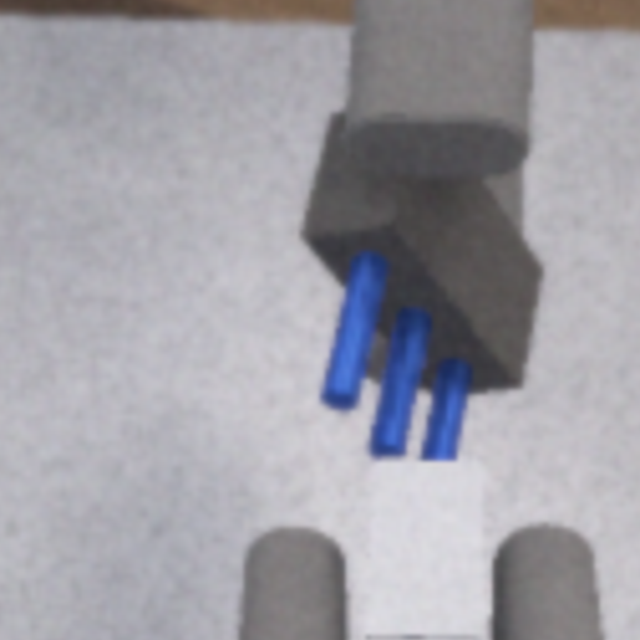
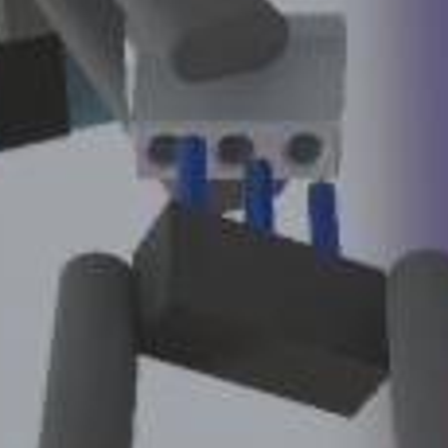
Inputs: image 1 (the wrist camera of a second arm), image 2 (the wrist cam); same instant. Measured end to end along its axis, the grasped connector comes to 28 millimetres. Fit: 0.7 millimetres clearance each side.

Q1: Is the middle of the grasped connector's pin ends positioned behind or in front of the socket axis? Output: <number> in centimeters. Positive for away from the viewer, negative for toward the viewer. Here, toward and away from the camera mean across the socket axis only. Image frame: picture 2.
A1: -0.40
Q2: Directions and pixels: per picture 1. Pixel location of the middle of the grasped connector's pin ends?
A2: (385, 453)
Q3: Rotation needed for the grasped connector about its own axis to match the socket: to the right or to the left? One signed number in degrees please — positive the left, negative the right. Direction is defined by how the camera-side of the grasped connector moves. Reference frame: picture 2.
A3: 27
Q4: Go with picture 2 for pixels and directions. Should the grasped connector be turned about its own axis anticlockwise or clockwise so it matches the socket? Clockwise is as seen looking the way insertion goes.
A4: anticlockwise
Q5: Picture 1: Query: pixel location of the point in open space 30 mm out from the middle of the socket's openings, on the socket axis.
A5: (440, 227)
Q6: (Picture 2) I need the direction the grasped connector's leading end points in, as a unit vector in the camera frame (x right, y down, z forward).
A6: [-0.02, -0.70, 0.71]
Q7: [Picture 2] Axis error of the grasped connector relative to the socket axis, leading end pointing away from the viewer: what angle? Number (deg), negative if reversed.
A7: -8
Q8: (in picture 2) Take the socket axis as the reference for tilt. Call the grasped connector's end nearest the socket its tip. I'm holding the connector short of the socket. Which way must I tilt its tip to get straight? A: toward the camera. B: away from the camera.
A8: B
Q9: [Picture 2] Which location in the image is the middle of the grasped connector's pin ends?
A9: (257, 167)
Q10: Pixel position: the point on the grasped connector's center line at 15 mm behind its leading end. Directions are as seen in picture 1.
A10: (417, 305)
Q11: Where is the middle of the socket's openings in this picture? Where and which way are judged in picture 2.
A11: (236, 152)
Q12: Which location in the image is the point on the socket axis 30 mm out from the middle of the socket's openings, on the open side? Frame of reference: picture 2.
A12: (237, 323)
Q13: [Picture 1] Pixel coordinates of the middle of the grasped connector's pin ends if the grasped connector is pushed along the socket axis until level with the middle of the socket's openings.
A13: (381, 546)
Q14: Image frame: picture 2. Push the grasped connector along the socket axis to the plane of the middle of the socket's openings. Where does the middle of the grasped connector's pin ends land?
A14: (256, 123)
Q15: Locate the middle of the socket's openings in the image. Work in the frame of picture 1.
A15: (431, 533)
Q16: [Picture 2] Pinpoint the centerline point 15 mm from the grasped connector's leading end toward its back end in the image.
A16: (260, 268)
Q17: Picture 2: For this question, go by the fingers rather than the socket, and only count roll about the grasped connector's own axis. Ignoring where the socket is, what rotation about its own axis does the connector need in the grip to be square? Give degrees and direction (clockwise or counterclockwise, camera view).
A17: 27° counterclockwise
